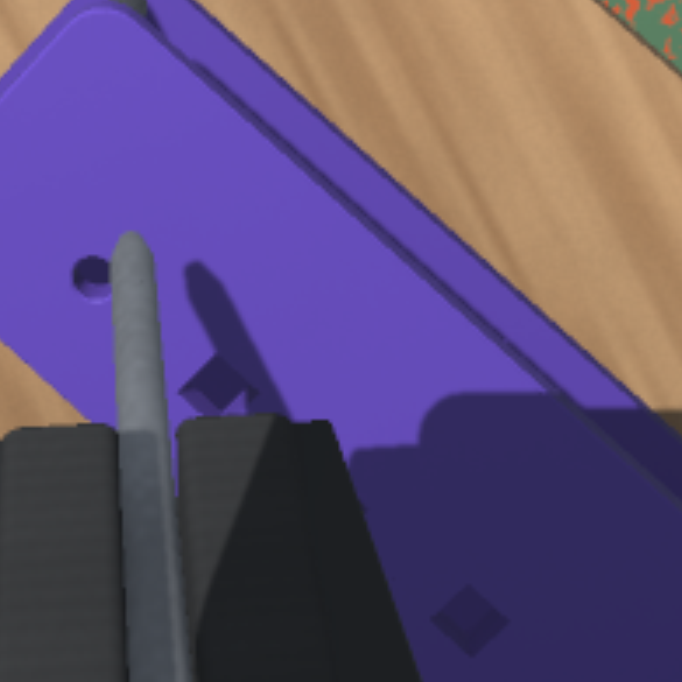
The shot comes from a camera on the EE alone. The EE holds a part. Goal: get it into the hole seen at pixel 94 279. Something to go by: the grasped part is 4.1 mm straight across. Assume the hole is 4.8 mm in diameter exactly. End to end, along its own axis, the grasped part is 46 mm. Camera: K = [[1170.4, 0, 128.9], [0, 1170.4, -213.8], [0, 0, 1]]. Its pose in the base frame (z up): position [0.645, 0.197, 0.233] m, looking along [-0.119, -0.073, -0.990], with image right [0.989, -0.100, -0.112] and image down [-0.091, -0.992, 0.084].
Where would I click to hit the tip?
(130, 240)
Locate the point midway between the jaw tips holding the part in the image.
(147, 484)
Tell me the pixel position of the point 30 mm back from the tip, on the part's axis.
(152, 559)
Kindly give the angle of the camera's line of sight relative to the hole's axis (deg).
29°
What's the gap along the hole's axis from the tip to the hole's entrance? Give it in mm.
14.1 mm
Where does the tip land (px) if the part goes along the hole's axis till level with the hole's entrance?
(145, 178)
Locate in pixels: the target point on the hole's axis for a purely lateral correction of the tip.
(73, 353)
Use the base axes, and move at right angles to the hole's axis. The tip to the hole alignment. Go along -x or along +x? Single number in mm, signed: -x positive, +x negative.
+6.7
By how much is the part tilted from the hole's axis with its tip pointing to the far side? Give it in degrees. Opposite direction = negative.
-16
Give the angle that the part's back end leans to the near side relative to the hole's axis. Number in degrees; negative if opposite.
-16
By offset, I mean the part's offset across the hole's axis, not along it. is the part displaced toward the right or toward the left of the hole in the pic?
toward the right
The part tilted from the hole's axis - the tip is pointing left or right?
left
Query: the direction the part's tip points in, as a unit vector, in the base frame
[-0.12, 0.33, -0.93]
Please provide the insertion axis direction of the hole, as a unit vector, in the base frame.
[0.00, 0.00, -1.00]
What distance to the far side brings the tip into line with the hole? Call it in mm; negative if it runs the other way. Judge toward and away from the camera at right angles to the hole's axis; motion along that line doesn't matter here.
+12.5
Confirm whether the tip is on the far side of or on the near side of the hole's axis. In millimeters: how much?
near side, 12.5 mm
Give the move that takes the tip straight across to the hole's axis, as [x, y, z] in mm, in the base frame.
[-6.7, -10.9, 0.0]
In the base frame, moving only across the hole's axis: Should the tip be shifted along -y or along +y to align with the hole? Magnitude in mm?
-y, 10.9 mm
